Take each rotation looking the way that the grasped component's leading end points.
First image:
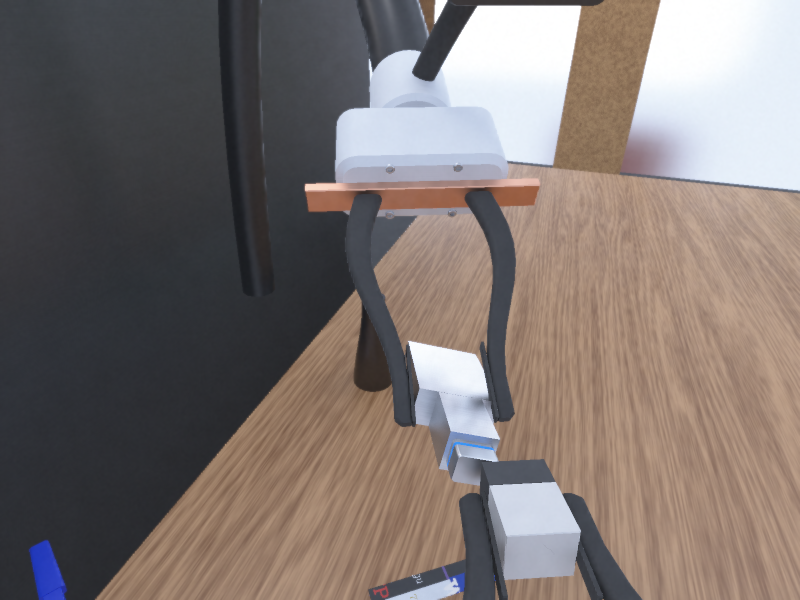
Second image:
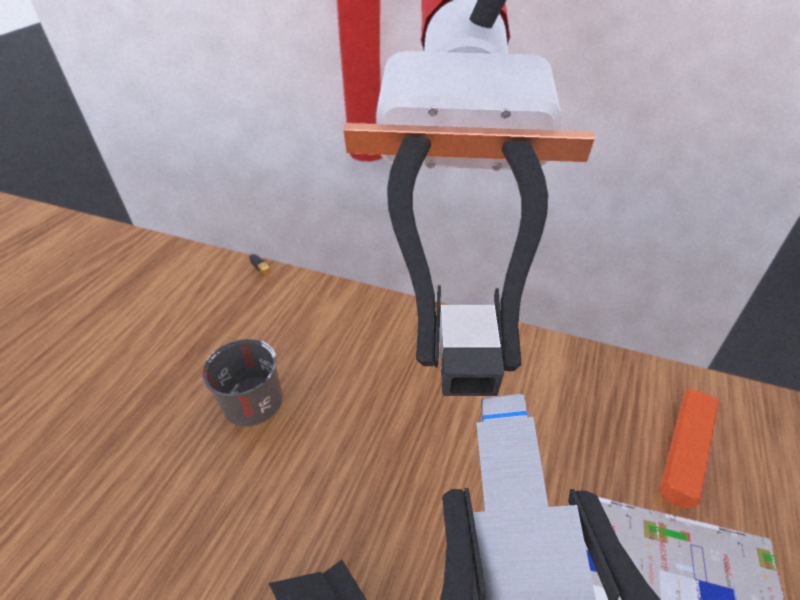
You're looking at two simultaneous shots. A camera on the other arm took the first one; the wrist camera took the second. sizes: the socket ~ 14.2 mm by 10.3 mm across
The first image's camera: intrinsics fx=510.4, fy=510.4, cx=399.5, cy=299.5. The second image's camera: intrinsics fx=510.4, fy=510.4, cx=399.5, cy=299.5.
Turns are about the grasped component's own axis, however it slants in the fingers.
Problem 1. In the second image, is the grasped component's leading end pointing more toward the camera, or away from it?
away
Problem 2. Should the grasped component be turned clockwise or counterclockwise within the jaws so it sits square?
clockwise
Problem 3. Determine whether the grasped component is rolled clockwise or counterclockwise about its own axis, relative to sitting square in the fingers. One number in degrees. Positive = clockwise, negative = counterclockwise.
-15
